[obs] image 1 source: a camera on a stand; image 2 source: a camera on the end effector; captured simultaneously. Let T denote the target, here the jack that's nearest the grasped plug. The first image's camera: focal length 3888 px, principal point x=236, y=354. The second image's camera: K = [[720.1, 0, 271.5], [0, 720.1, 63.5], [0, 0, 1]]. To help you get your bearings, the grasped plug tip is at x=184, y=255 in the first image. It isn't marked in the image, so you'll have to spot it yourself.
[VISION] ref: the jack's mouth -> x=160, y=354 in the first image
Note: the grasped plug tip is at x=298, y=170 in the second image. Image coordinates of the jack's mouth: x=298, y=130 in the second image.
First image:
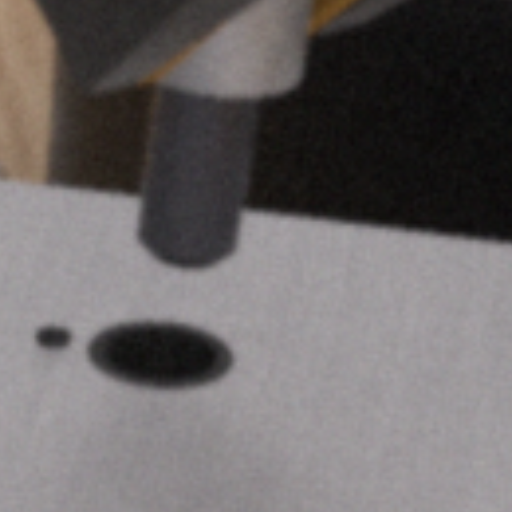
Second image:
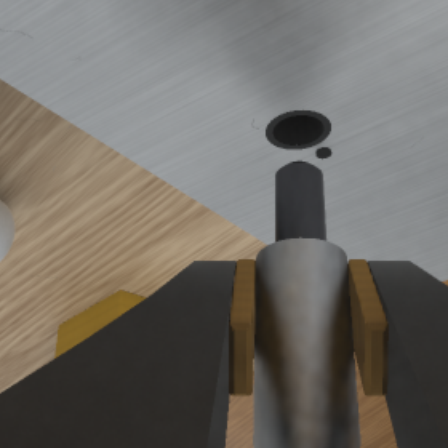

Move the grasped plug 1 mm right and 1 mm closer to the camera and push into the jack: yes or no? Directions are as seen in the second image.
No. That move goes the wrong way. Swing the grasped plug's back end 4 deg right, pivoting on its tip. Shift the grasped plug 1 mm right and 1 mm farther from the camera. Then push it straight in.
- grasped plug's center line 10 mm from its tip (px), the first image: x=209, y=80
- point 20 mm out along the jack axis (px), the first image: x=186, y=13
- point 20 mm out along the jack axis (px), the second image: x=318, y=288
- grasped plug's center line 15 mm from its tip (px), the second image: x=302, y=297
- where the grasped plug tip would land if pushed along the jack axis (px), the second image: x=293, y=127
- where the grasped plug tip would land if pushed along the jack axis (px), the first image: x=176, y=355
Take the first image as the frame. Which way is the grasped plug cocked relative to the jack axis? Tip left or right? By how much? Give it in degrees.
3 deg left
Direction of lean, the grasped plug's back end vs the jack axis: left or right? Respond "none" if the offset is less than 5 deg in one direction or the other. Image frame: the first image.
none
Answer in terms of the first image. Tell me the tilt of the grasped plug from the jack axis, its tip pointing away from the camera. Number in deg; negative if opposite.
-3
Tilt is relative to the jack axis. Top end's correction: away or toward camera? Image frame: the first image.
toward
